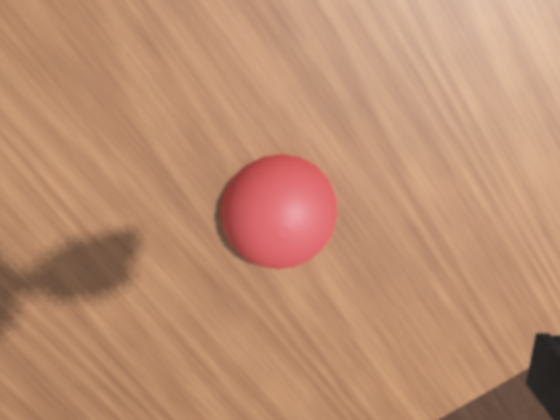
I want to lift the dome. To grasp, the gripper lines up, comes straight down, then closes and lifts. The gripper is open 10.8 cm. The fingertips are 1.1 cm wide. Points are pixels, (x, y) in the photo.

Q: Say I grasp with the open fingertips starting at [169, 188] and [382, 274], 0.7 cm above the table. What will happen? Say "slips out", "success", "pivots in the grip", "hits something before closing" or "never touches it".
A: success
